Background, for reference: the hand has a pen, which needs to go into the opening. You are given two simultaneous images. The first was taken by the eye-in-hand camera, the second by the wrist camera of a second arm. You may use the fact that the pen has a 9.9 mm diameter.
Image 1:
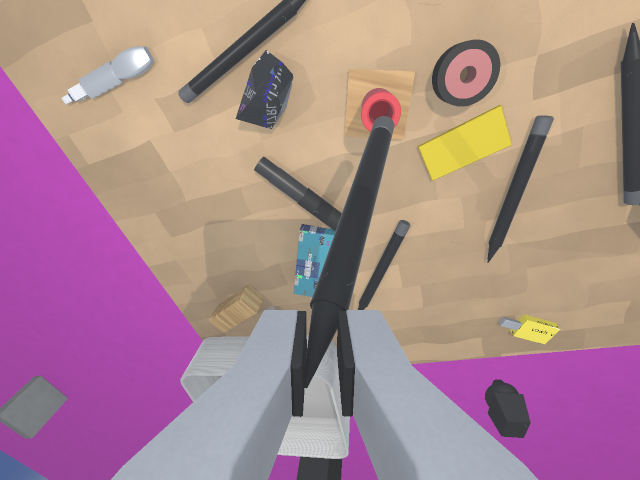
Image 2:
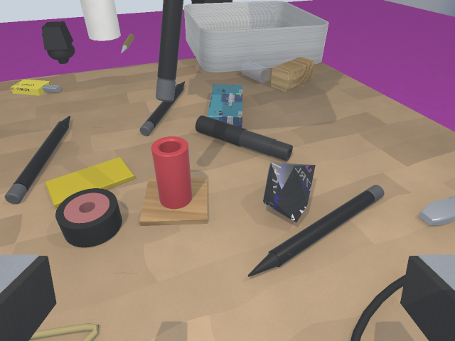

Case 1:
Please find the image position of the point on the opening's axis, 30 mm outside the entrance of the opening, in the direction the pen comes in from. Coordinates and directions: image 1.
(384, 122)

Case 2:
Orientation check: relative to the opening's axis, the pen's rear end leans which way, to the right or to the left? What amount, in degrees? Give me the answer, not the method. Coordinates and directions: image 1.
left, 10°

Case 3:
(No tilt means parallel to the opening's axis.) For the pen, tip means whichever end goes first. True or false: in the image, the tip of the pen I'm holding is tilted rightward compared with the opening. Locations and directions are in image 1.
True

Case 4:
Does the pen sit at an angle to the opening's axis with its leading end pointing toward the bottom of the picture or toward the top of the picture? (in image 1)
up

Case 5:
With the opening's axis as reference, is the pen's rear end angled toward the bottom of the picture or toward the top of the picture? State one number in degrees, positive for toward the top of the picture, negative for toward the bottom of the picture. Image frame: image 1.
-18

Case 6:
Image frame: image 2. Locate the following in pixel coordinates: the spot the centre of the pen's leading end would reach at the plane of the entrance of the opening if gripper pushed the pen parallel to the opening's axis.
(169, 144)

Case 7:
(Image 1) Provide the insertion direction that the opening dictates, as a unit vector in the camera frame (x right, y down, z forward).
[0.13, -0.50, 0.86]

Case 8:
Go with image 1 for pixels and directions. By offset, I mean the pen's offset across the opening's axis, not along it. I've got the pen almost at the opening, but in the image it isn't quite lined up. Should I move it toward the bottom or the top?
top

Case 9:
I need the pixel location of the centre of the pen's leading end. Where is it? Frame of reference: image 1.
(383, 125)

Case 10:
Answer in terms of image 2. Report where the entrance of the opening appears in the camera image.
(169, 145)

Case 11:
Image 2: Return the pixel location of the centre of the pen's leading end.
(164, 100)

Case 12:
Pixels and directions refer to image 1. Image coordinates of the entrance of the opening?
(380, 114)

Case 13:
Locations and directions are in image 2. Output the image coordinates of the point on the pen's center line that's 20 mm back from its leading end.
(168, 62)

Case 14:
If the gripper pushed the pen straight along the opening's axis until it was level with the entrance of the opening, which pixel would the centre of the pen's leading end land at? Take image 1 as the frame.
(380, 116)
